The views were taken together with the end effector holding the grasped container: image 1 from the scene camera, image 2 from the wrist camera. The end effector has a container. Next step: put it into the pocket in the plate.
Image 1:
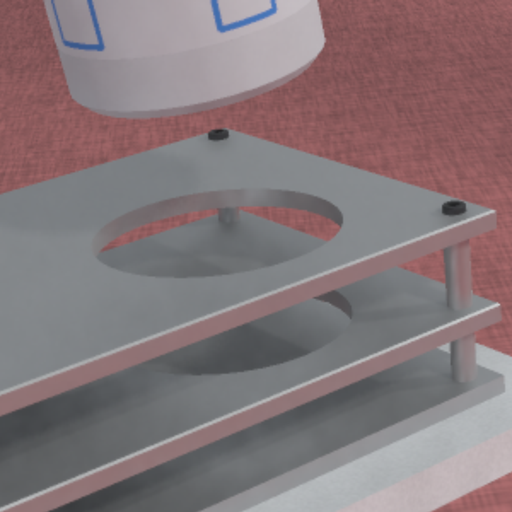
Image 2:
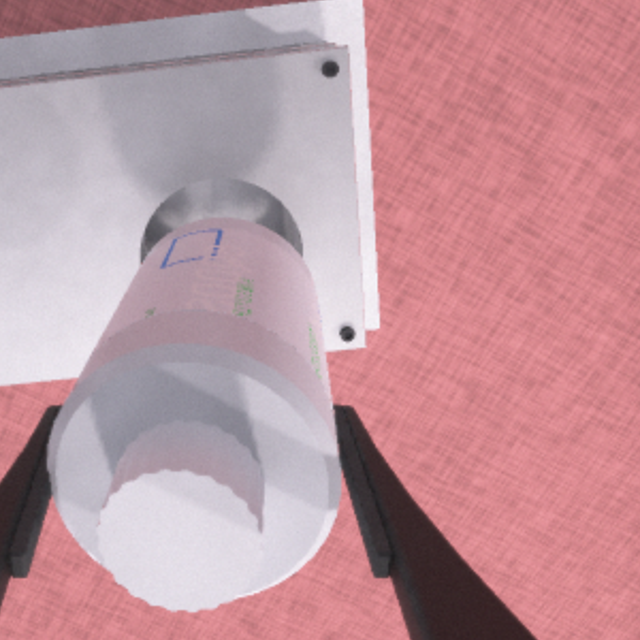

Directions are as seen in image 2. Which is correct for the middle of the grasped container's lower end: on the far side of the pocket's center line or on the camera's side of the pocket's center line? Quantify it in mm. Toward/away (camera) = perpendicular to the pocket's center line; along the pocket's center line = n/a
far side, 1.7 mm
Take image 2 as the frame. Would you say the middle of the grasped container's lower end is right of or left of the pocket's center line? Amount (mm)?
left, 0.2 mm
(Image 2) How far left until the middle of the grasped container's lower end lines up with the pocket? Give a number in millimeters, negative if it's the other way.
-0.2
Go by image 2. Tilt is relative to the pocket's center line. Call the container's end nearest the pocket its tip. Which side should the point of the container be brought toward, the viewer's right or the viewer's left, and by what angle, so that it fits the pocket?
The viewer's left, 6°
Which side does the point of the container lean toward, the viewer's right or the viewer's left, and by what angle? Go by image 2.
The viewer's right, 6°
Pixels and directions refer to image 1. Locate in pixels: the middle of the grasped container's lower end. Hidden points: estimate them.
[200, 74]
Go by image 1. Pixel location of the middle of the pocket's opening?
[217, 230]
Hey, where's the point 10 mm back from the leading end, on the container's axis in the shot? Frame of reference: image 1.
[186, 18]
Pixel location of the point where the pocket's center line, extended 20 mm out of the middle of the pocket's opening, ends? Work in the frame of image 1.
[203, 124]
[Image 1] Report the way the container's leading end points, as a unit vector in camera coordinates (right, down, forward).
[0.16, 0.83, 0.53]
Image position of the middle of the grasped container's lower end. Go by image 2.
[224, 303]
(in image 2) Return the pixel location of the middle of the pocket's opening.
[221, 258]
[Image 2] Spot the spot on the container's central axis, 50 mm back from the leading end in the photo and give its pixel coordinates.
[204, 410]
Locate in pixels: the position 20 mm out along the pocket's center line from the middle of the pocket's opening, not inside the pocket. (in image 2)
[223, 283]
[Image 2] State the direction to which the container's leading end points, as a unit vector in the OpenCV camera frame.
[0.11, -0.26, 0.96]
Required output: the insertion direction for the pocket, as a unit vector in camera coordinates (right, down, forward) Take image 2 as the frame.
[0.00, -0.27, 0.96]
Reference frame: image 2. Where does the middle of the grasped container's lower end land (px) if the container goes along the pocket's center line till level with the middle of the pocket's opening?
[221, 263]
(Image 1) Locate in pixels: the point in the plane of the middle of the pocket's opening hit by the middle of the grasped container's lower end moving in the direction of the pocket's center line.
[221, 232]
